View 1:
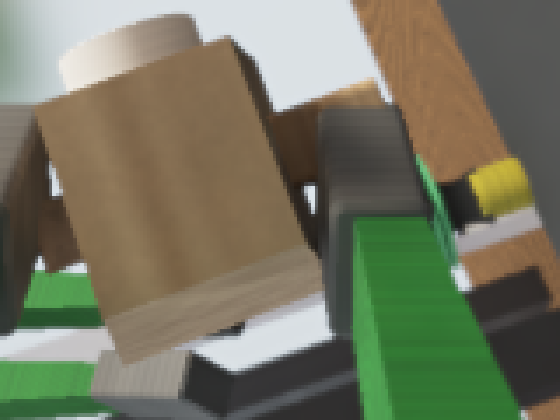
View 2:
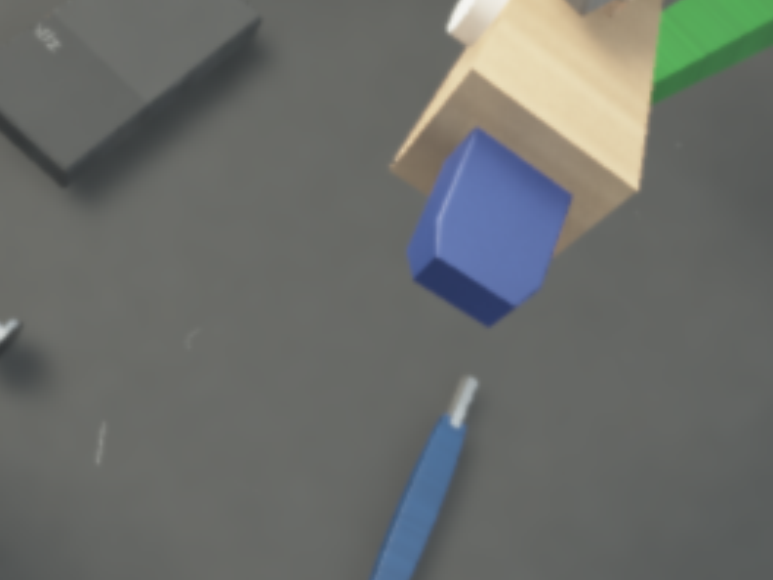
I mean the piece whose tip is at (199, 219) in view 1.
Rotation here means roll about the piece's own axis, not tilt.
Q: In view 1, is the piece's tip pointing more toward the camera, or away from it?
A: away

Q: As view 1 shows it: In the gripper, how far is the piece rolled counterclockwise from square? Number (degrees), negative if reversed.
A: 20
